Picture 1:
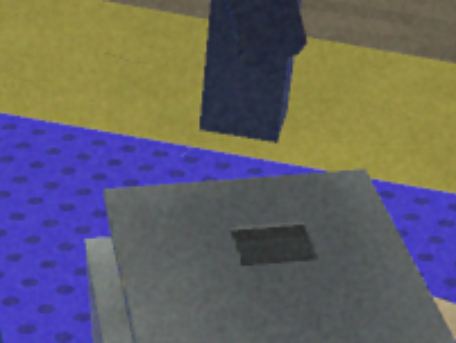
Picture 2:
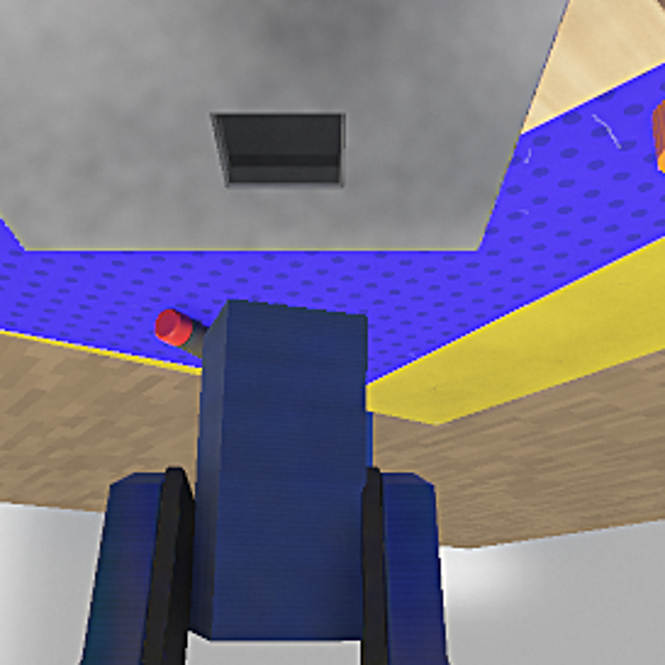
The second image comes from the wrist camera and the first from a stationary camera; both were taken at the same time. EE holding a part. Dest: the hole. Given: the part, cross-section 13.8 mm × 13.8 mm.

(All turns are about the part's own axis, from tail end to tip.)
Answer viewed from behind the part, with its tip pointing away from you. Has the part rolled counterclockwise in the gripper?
No
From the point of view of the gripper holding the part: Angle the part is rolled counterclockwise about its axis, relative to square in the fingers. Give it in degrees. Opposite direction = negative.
-18
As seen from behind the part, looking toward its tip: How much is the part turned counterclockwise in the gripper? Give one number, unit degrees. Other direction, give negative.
-18
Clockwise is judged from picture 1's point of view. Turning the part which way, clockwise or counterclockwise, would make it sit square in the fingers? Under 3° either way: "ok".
Counterclockwise
